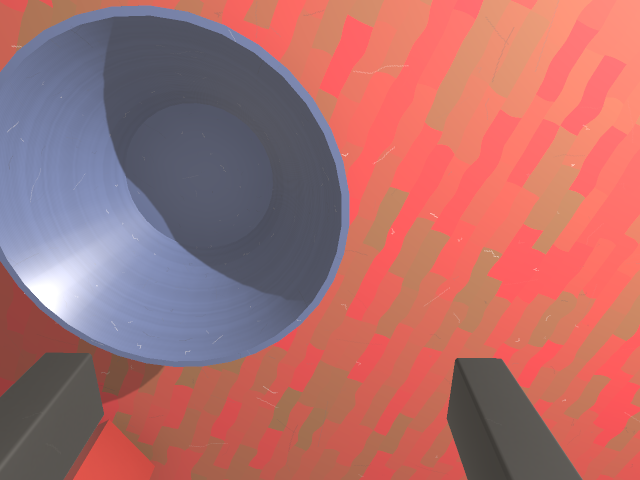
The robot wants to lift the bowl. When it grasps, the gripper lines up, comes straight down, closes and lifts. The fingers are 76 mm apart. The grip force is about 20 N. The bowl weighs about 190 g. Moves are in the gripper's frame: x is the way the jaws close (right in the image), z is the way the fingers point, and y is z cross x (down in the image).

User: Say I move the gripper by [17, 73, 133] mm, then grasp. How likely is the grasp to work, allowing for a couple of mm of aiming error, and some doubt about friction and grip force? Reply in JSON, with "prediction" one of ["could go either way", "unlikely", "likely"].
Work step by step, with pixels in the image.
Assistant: Open fingertips: [264, 330] and [402, 332]
Their height above the table: 47 mm
Way in: a finger hits the bowl at [255, 352].
Answer: {"prediction": "unlikely"}

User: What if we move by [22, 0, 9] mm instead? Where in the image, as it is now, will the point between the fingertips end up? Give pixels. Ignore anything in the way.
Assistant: [370, 362]

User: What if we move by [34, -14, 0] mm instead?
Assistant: [440, 336]

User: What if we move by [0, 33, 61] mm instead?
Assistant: [293, 347]

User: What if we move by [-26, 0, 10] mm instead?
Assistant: [169, 358]

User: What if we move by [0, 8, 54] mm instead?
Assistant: [291, 297]

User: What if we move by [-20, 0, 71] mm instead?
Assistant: [239, 254]

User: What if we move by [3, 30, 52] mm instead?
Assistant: [301, 356]

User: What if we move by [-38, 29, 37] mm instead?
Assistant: [167, 380]
